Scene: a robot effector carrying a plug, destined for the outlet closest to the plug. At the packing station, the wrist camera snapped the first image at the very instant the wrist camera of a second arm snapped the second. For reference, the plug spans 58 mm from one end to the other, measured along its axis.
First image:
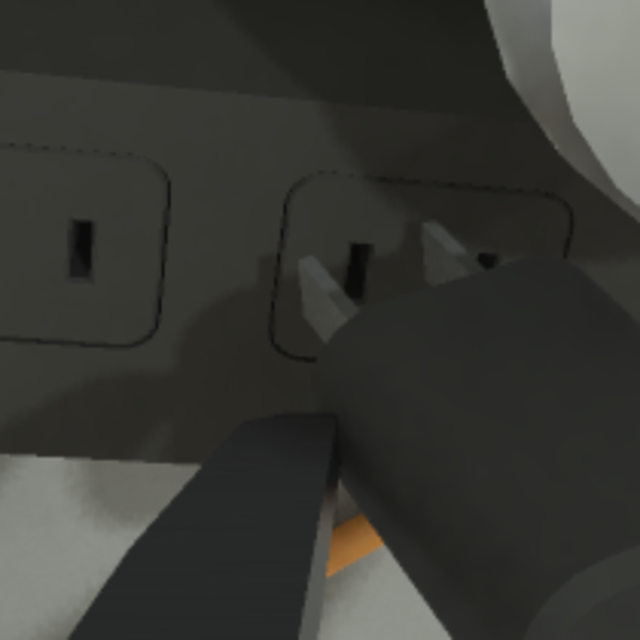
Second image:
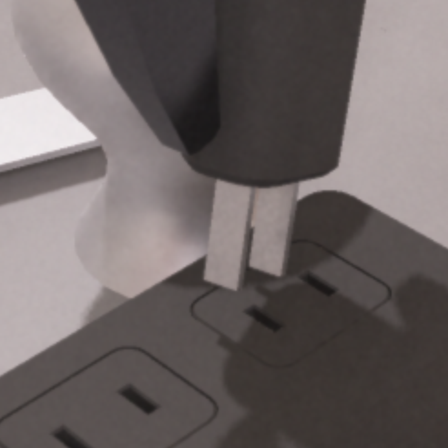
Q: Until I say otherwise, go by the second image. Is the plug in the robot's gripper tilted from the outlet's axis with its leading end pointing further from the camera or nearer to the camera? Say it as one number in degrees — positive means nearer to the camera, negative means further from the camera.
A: +20
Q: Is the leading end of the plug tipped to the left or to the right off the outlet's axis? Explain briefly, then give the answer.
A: Leading end at (245, 279)
30 mm back along its center line: (271, 90)
If it were straight, that would be at (239, 113)
The difference has a component of 32.7 px to the right
At about 6.76 px/mm, that's 32.7 / 6.76 = 4.8 mm
Its tail end leans asin(4.8 / 30) = 9° that way, so its leading end points to the left
=> Left
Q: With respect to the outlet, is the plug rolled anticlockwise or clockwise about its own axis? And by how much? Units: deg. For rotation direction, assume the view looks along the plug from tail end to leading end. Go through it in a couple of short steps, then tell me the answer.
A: Across its leading end, its midline runs from (229, 273) to (261, 285)
Matched to the outlet, that would run from (231, 273) to (259, 285)
So it's rolled about 11° anticlockwise
=> 11° anticlockwise
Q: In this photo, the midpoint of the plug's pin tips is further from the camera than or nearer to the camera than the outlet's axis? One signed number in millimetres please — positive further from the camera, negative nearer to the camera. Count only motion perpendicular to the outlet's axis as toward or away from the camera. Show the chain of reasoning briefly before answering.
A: The second image: leading end at (245, 279), outlet at (291, 300)
The first image: leading end at (368, 265), outlet at (420, 278)
Let g be the gap along the axis, d the offset away from the second image's camera, and s the offset to the right in the second image
s ≈ -7.5 mm
In the second image it looks 3.4 mm out along the axis: 0.78 g + 0.63 d + 0.01 s = 3.4
In the first image it looks -1.7 mm out along the axis: 0.59 g - 0.44 d + 0.68 s = -1.7
Solving: g = 5.1 mm, d = -0.8 mm
=> -0.8
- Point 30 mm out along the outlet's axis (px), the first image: (440, 483)
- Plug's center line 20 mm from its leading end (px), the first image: (461, 369)
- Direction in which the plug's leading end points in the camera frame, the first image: [-0.48, -0.40, 0.78]
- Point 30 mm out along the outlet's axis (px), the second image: (291, 141)
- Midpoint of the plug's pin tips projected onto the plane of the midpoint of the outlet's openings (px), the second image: (246, 304)
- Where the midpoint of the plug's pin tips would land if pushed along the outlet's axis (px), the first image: (367, 235)
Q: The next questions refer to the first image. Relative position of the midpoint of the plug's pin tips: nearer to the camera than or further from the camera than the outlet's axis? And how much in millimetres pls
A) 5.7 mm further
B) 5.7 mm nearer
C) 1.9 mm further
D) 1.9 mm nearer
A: B
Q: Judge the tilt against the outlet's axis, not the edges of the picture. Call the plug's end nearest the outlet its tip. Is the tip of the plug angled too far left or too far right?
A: Too far left
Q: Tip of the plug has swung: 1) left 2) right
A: 1
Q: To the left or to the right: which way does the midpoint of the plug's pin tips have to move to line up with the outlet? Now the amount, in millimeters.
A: 4.9 mm right
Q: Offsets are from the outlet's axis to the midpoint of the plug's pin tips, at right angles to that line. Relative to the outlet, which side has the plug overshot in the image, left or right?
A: Left
